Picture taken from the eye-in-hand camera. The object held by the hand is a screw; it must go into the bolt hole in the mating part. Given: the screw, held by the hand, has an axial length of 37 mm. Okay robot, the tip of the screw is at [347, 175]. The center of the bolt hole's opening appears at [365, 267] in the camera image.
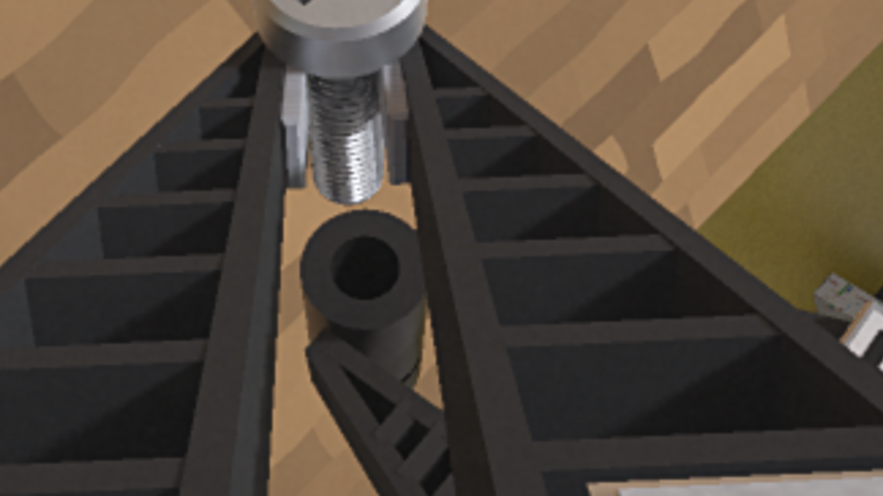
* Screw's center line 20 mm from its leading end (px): [343, 73]
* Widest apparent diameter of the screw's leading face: 70 px
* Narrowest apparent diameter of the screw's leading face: 60 px
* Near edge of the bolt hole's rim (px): [366, 299]
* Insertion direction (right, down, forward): [0.02, 0.49, 0.87]
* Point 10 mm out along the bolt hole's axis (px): [364, 230]
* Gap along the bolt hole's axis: 14.5 mm
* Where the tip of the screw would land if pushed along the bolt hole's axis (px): [350, 232]
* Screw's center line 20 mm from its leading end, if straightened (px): [343, 76]
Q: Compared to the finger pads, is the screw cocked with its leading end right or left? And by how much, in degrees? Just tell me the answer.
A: 0°
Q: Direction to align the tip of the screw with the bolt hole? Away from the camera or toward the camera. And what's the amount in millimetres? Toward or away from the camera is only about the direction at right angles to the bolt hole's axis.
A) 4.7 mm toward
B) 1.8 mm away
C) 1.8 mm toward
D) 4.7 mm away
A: A
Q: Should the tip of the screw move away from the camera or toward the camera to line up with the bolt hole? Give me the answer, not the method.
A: Toward
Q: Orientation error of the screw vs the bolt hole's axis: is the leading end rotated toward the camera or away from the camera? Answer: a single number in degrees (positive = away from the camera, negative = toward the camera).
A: -1
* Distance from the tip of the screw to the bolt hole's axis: 4.9 mm
